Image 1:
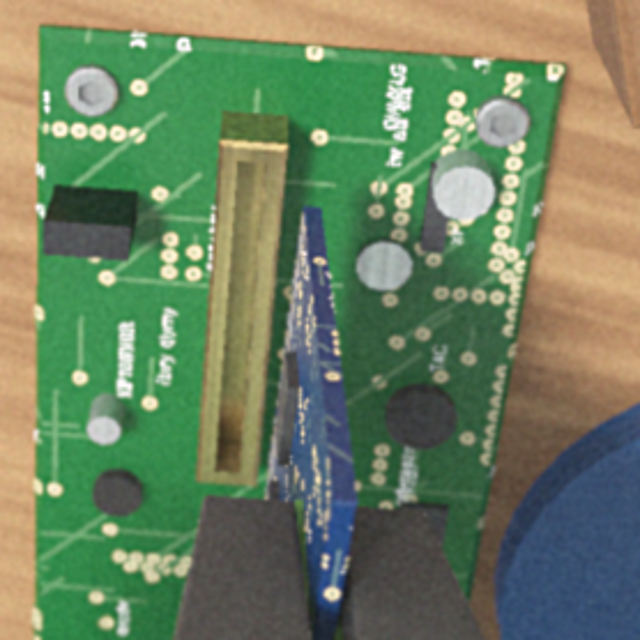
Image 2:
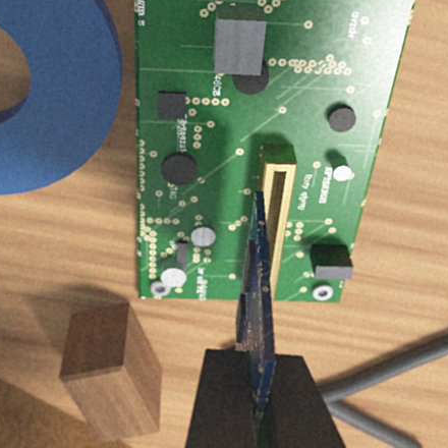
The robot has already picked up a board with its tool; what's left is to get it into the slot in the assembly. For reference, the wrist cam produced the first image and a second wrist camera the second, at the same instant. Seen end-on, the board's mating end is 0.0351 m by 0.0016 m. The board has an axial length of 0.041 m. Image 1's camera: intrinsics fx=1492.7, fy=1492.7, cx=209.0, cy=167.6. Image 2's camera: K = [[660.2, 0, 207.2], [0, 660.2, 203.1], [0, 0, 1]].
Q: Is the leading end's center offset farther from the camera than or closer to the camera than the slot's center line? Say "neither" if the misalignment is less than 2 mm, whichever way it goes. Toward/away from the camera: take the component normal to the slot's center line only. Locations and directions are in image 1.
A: neither

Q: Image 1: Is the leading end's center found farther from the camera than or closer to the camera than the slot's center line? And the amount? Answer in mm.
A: 0 mm

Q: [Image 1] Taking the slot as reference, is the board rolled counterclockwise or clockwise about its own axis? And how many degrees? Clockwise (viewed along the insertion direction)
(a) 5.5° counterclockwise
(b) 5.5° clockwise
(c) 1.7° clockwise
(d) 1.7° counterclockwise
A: c

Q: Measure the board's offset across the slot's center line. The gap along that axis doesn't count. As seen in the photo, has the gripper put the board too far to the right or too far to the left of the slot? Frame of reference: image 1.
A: It has put it too far to the right.

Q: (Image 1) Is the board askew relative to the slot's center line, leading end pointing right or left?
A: Left
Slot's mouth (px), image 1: (238, 325)
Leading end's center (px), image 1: (290, 367)
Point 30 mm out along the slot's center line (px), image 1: (225, 527)
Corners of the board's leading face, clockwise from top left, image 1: (303, 204), (321, 206), (278, 513), (262, 512)
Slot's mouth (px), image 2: (270, 239)
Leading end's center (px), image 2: (248, 258)
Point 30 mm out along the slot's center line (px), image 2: (286, 349)
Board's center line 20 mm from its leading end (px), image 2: (251, 332)
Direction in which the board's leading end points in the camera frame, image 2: [0.02, -0.61, 0.79]
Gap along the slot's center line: 6 mm
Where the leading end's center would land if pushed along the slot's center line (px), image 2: (246, 238)
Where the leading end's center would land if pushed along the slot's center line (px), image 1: (290, 331)

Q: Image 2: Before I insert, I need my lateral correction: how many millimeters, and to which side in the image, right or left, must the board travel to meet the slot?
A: 5 mm, right

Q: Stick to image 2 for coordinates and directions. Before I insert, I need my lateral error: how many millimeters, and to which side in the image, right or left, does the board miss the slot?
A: 5 mm, left
